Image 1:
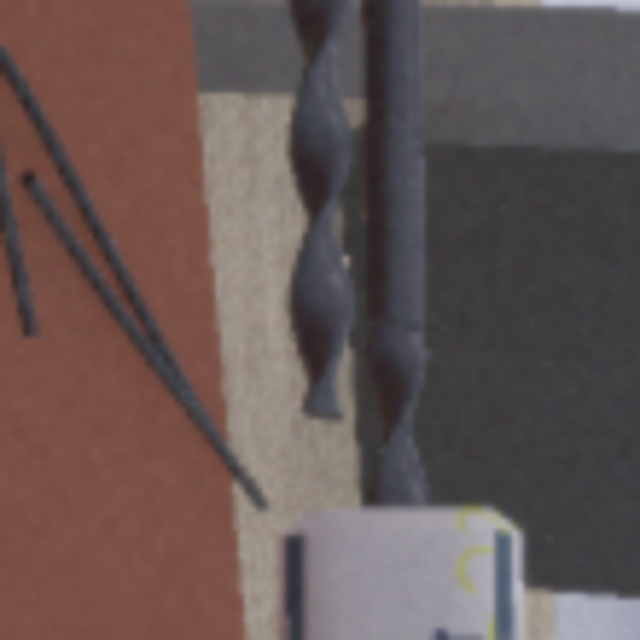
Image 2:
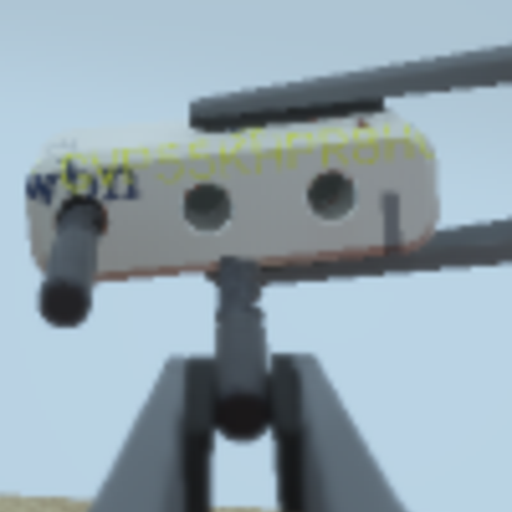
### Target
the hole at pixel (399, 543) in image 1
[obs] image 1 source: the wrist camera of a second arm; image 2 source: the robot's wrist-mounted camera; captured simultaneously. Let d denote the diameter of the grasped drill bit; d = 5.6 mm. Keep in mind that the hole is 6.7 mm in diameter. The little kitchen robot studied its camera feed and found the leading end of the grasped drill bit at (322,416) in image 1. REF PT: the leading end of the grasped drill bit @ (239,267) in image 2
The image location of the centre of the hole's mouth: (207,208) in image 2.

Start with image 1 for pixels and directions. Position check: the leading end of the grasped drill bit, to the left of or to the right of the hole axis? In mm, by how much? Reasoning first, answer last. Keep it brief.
Leading end at (322,416), hole at (399,543)
Gap along the axis ≈ 10.7 mm
Pushed straight in, it lands at (323,541)
Its miss has a component of 76.1 px to the left
Scale that way ≈ 11.78 px/mm
Offset = 76.1 / 11.78 = 6.5 mm
So: left, 6.5 mm
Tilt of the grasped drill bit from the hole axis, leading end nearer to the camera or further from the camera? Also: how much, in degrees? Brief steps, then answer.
Leading end at (322,416)
30 mm back along its center line: (320,75)
If it were straight, that would be at (317,70)
The difference has a component of 5.1 px further from the camera
At about 3.6 px/mm, that's 5.1 / 3.6 = 1.4 mm
Its tail end leans asin(1.4 / 30) = 3° that way, so its leading end points nearer to the camera
So: nearer, 3 deg
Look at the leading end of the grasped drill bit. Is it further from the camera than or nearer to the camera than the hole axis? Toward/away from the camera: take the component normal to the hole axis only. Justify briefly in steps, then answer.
Leading end at (322,416), hole at (399,543)
Gap along the axis ≈ 10.7 mm
Pushed straight in, it lands at (323,541)
Its miss has a component of 2.9 px nearer to the camera
Scale that way ≈ 0.98 px/mm
Offset = 2.9 / 0.98 = 3.0 mm
So: nearer
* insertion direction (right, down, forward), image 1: [0.02, 1.00, -0.08]
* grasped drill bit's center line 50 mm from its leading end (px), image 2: (241,356)
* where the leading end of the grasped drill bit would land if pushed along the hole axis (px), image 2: (234,253)
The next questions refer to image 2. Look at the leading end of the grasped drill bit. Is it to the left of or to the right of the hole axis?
right
